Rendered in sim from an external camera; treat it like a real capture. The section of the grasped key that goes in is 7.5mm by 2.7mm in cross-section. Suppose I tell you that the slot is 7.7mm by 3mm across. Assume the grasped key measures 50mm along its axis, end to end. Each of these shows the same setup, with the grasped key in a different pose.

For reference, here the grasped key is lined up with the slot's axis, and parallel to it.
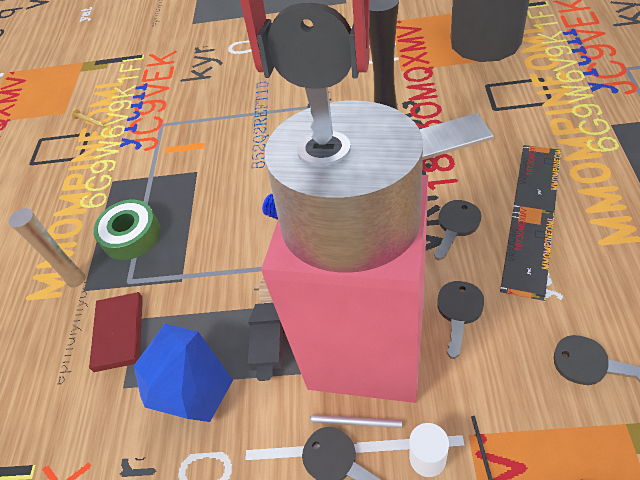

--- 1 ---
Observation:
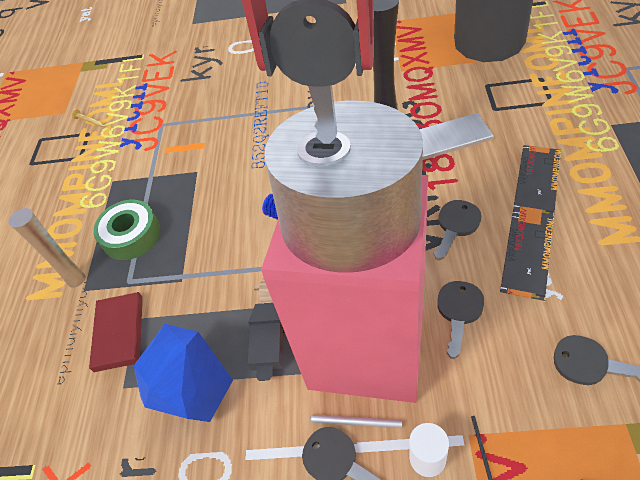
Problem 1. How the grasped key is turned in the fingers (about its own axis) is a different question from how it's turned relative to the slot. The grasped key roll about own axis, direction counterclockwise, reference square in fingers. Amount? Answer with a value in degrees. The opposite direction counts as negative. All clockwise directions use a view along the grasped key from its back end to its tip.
0
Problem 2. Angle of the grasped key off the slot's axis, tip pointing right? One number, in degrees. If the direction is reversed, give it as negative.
+1
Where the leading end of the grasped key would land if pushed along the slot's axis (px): [328, 150]
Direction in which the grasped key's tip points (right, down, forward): [0.12, 0.69, 0.71]

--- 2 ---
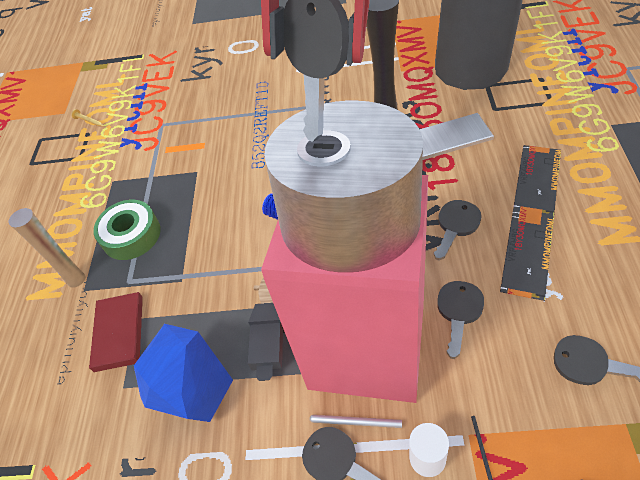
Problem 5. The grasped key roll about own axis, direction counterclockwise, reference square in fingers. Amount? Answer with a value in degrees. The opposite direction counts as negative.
-31
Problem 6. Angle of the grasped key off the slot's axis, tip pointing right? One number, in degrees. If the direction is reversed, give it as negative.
-8
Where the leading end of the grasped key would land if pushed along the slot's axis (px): [313, 146]
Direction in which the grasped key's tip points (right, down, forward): [-0.03, 0.84, 0.54]

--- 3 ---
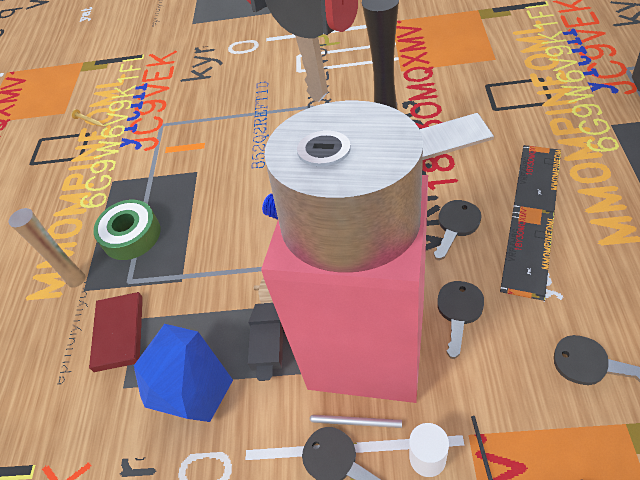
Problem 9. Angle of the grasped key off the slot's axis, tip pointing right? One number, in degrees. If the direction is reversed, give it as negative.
+4
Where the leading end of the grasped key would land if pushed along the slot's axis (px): [324, 144]
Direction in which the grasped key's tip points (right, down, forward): [0.17, 0.70, 0.70]

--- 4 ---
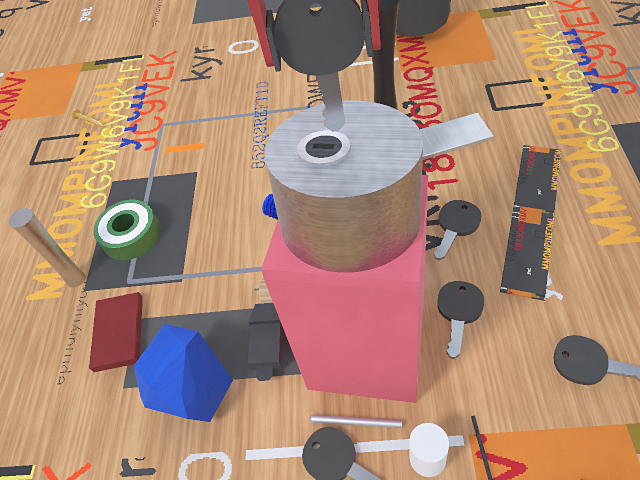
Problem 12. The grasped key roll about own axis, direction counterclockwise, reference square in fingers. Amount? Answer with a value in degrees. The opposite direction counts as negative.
0
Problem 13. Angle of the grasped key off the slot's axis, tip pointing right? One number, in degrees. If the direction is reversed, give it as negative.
+3
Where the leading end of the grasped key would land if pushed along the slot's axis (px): [337, 147]
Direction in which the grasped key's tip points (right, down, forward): [0.15, 0.66, 0.74]

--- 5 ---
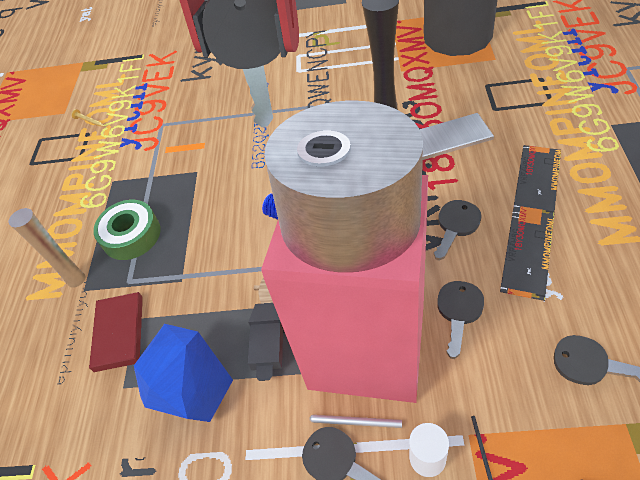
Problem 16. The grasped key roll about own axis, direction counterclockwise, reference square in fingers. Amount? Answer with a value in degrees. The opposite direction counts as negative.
+19
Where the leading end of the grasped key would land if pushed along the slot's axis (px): [266, 135]
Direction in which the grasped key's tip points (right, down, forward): [0.11, 0.75, 0.65]

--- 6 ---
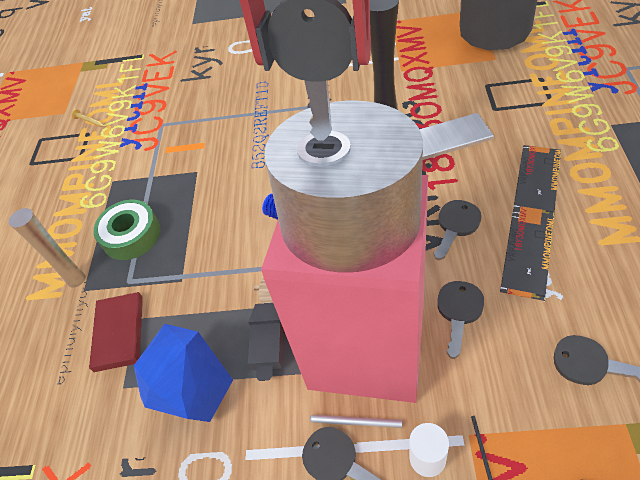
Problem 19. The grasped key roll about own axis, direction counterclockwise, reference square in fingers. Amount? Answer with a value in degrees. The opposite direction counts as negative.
0
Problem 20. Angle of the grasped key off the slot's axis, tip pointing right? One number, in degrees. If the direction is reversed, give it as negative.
-1
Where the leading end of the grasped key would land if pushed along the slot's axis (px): [323, 149]
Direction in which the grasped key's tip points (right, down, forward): [0.08, 0.72, 0.69]

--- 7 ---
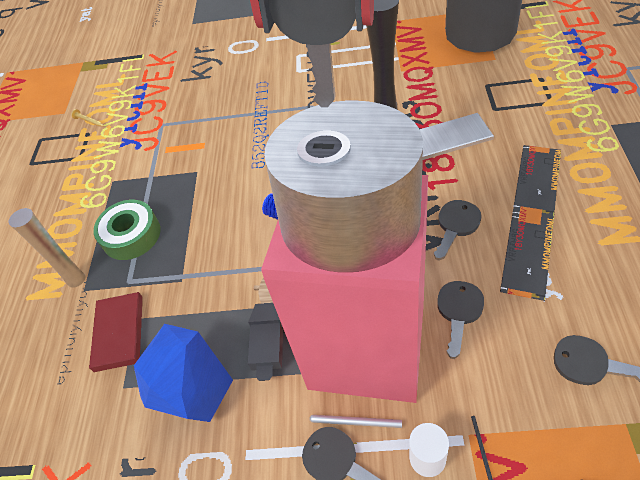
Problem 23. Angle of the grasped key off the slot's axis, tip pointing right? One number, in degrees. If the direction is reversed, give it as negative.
0
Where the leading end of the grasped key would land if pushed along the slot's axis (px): [329, 142]
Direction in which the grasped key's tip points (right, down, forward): [0.10, 0.70, 0.71]
